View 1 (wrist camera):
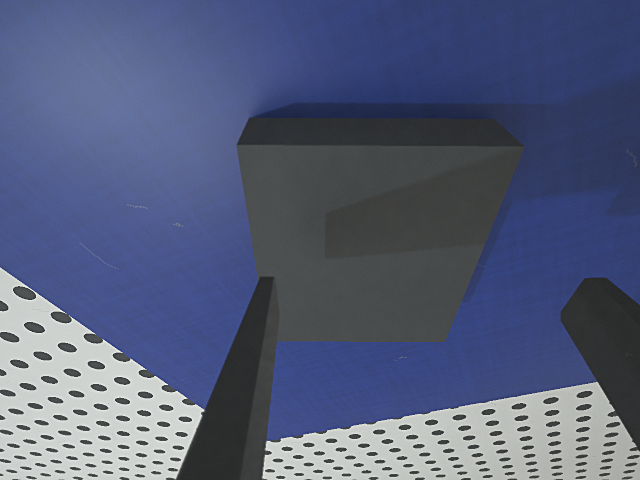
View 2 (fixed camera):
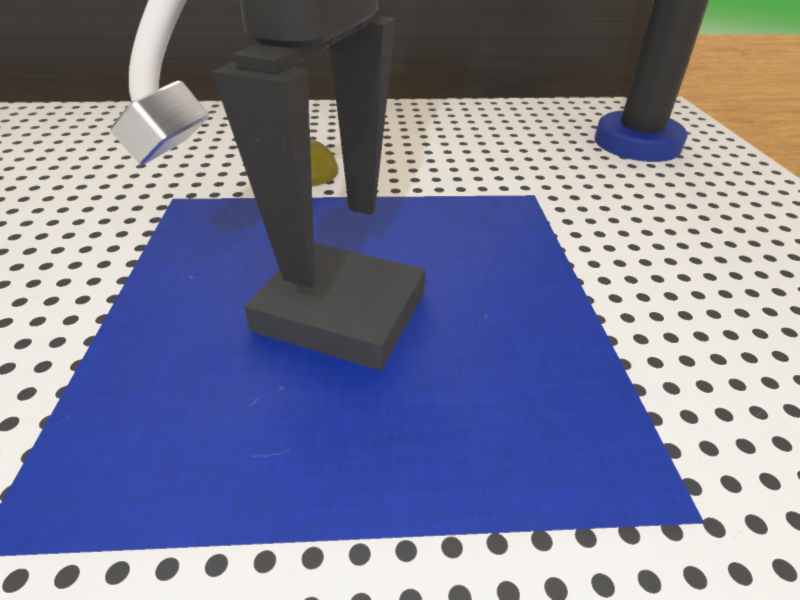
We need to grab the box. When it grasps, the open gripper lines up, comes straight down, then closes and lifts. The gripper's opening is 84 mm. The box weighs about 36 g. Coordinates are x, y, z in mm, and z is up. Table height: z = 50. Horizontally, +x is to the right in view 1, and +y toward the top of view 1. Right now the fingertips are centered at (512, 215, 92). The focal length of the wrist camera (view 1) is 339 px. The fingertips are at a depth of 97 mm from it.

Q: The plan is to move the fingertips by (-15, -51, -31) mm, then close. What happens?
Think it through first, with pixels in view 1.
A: Open fingertips: (259, 318) and (445, 319)
Their height above the table: 11 mm
Way in: clear.
The fingers overlap it by 10 mm from their tips.
Width at the pads: 76 mm
Once gripped, the pads press on it head-on.
Weight: about 36 g
Center of mass: (362, 248), 41 mm horizontally from the middle of where it's gripped
The pads can hold that.
Answer: It's held firmly, and lifts cleanly.
